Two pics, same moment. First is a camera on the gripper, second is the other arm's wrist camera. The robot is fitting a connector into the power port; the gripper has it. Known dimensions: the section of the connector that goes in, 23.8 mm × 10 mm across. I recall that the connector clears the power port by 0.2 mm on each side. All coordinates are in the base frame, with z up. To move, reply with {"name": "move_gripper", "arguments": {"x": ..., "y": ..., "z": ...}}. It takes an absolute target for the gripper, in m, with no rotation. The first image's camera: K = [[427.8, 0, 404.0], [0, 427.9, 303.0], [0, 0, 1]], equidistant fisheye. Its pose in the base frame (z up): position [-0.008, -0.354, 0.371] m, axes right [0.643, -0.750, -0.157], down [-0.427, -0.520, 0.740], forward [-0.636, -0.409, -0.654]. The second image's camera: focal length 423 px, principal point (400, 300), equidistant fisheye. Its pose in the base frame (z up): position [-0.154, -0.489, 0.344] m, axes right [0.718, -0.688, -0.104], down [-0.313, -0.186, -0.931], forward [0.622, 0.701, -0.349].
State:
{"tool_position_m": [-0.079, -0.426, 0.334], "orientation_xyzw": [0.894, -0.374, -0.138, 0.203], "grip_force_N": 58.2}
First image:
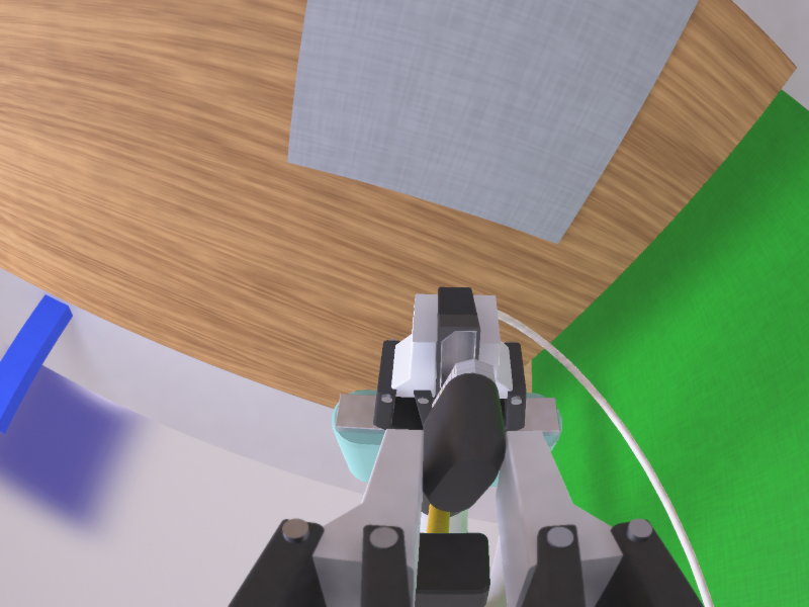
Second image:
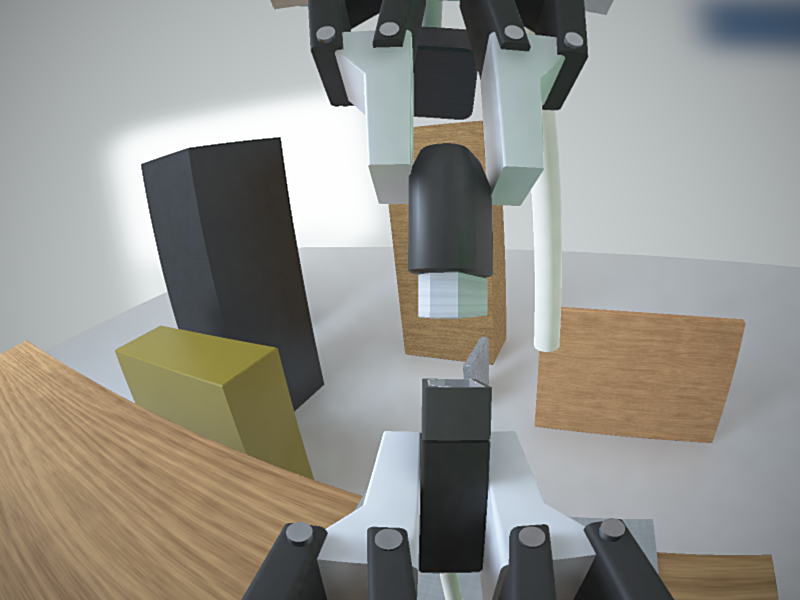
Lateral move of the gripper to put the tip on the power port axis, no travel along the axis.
{"name": "move_gripper", "arguments": {"x": -0.079, "y": -0.426, "z": 0.334}}
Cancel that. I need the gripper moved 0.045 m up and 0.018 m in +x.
{"name": "move_gripper", "arguments": {"x": -0.061, "y": -0.426, "z": 0.379}}
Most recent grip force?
58.2 N
